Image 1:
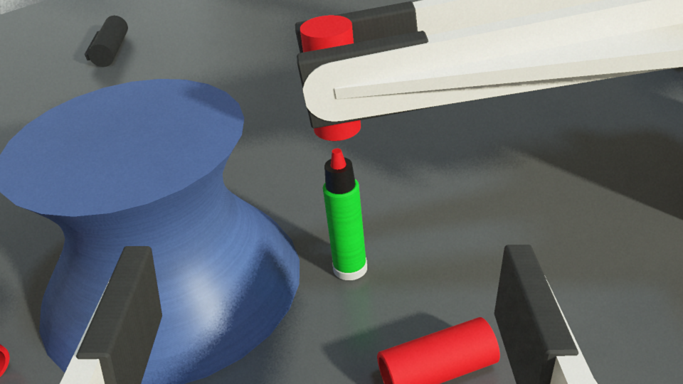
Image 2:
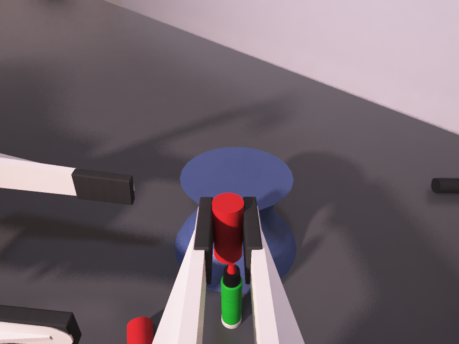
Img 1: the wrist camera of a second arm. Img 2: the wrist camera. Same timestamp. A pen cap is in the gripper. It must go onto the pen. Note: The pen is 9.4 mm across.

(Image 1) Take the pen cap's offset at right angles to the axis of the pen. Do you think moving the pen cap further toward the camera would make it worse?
Yes
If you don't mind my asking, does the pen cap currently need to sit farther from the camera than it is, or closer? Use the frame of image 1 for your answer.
farther
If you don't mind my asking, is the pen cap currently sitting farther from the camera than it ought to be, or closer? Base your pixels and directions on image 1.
closer
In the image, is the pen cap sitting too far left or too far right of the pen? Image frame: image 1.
Right
